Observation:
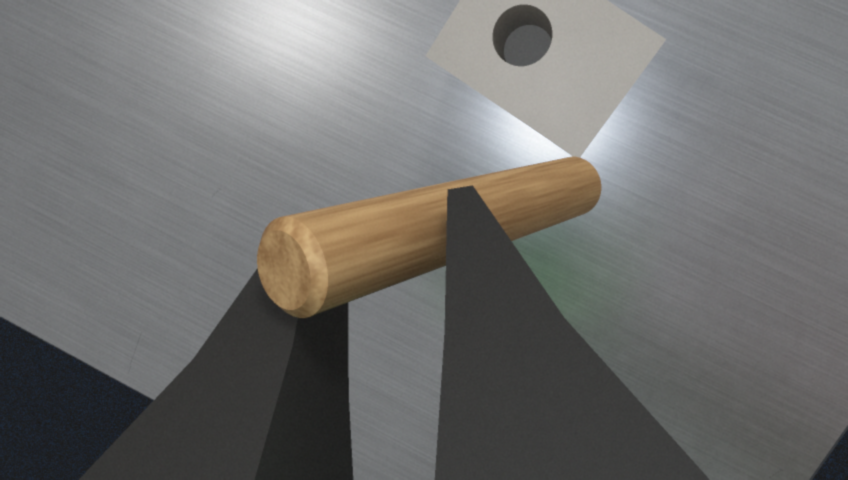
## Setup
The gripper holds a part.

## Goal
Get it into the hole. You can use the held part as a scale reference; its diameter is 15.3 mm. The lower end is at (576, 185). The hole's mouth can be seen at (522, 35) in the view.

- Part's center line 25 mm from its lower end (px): (527, 199)
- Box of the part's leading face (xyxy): [555, 162, 597, 208]
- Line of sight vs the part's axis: 26°
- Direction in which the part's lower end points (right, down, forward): [0.62, -0.19, 0.76]
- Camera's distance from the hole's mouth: 18.8 cm
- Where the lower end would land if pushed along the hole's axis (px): (574, 179)
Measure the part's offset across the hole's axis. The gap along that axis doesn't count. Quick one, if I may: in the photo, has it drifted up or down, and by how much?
Down, 39.3 mm
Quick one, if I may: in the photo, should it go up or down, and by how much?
Up, 39.3 mm
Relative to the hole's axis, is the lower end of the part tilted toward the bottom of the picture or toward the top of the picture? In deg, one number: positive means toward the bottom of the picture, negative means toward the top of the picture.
-3
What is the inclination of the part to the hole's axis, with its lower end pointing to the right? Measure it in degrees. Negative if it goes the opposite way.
+27
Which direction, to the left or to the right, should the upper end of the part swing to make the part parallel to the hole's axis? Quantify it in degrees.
27° right
